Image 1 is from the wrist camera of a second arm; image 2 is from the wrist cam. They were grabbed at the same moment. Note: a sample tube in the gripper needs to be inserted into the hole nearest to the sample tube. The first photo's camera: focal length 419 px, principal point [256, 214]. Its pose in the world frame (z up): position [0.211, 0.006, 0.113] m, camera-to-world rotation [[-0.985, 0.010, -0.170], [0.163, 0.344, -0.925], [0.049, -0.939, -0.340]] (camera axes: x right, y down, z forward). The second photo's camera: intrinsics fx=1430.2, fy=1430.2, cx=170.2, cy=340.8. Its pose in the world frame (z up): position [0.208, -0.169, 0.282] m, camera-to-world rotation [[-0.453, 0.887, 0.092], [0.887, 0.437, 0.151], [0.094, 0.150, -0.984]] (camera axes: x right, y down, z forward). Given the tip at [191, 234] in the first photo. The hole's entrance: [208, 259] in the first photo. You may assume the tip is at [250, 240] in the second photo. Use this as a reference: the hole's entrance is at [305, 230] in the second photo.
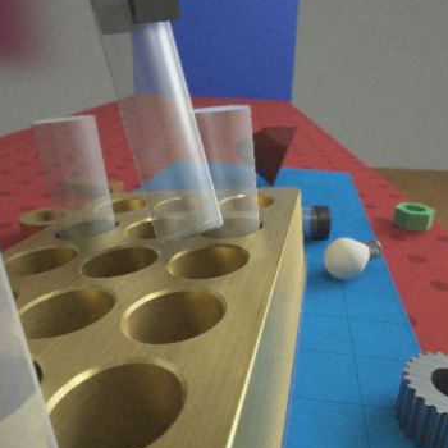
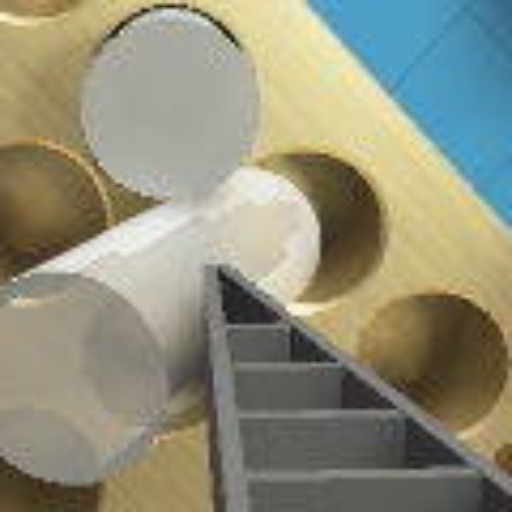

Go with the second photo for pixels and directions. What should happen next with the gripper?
Swing the sample tube's back end 17° to the right, pivoting on its tip. Move the sample tube 0.0094 m to the right. Then guide it straight in.
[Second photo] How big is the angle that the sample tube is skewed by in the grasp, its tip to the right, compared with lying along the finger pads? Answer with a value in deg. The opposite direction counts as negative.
17
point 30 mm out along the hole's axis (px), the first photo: [197, 172]
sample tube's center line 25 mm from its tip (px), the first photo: [172, 163]
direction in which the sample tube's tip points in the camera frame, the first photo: [0.25, 0.96, 0.09]
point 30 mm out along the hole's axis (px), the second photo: [324, 264]
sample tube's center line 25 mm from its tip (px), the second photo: [209, 270]
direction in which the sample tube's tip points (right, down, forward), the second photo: [0.29, -0.24, 0.93]
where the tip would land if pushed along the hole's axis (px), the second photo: [247, 233]
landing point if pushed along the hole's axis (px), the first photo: [194, 252]
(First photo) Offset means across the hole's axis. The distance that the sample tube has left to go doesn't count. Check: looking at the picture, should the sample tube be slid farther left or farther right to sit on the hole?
Farther right
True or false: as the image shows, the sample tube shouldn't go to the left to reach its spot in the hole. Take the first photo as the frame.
True
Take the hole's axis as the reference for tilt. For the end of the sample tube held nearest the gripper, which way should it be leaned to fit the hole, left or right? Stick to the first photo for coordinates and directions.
right
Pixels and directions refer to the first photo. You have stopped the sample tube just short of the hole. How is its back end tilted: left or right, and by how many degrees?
Left, 8°
